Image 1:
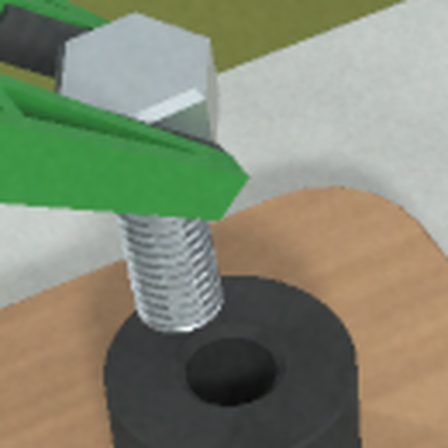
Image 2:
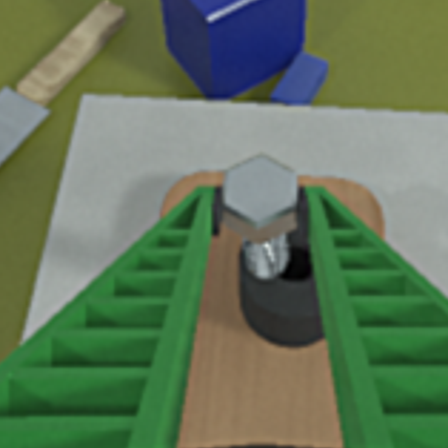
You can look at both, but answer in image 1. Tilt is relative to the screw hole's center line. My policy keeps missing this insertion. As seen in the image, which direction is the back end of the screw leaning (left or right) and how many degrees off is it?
Left, 4 degrees
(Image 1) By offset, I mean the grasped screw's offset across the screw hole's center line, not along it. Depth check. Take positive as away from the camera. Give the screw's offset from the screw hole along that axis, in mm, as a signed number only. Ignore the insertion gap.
+4
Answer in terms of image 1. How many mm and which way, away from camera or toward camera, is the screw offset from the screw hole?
4 mm away from the camera.
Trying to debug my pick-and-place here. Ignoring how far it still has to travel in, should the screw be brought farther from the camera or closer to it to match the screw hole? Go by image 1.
Closer
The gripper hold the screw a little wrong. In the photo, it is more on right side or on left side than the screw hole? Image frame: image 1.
Left side
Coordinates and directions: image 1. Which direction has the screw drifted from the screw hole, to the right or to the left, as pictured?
It has drifted to the left.
